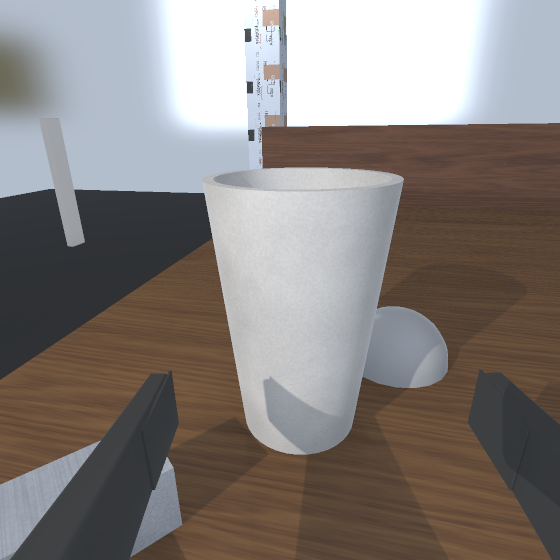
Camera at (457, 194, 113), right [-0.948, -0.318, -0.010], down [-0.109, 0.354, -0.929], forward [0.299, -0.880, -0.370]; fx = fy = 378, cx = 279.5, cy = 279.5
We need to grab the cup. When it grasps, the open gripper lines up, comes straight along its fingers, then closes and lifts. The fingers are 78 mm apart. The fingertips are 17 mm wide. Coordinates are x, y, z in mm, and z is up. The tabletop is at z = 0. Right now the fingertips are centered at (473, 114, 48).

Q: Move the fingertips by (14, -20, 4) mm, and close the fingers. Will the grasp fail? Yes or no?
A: Yes

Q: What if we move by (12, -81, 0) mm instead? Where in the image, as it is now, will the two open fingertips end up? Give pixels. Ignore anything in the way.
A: (250, 282) and (420, 281)

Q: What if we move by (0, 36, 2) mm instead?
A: (58, 516) and (503, 517)
